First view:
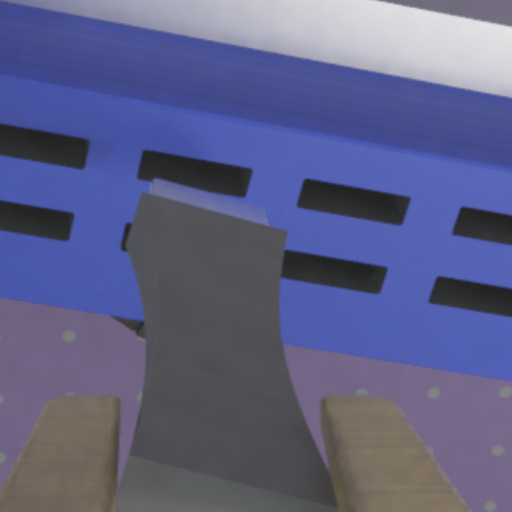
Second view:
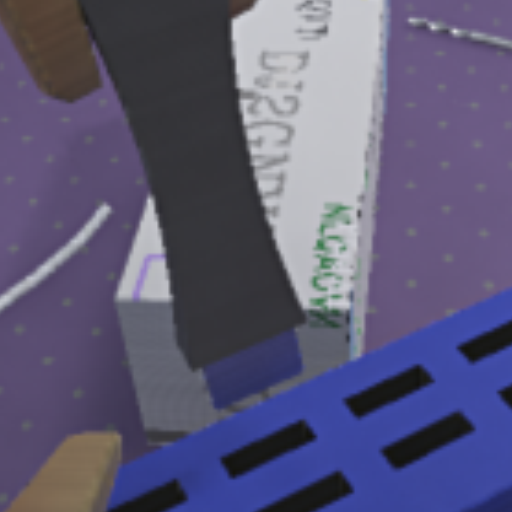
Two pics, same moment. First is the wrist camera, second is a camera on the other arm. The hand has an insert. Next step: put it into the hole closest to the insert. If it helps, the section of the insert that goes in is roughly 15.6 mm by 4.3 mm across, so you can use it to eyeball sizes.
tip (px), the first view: (204, 206)
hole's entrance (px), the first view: (194, 174)
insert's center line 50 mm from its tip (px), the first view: (216, 383)
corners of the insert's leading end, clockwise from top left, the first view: (155, 177), (261, 206), (252, 234), (147, 205)
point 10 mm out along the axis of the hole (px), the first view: (198, 207)
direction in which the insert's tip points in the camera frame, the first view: [0.00, -0.30, 0.95]
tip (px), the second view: (255, 383)
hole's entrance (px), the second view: (268, 448)
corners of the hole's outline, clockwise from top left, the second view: (218, 458), (303, 417), (318, 438), (231, 480)
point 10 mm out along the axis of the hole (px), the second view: (264, 410)
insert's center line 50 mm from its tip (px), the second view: (185, 117)
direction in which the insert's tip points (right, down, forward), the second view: [0.16, 0.78, 0.60]
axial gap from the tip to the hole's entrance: 14.1 mm
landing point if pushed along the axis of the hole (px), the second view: (261, 437)
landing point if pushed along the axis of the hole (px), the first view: (198, 158)
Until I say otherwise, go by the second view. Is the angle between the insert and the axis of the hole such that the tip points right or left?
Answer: right
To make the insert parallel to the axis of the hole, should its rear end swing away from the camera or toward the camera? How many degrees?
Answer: toward, 5.4°
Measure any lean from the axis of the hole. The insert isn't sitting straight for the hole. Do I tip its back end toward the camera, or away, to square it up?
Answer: Toward
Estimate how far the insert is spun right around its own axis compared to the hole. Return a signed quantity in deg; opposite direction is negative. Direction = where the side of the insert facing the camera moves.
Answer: -3.9
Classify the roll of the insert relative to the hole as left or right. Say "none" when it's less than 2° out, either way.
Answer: left
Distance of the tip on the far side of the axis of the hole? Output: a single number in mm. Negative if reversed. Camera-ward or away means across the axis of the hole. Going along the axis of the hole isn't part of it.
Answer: +2.4
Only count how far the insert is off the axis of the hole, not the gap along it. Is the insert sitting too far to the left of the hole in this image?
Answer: Yes
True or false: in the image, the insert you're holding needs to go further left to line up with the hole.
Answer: False
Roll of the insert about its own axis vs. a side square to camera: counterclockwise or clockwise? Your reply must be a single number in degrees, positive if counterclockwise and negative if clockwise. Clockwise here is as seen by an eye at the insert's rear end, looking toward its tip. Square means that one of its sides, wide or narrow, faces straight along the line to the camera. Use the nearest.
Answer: +12.1
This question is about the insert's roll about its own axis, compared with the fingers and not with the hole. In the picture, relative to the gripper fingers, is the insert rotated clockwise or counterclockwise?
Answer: It's rotated clockwise.
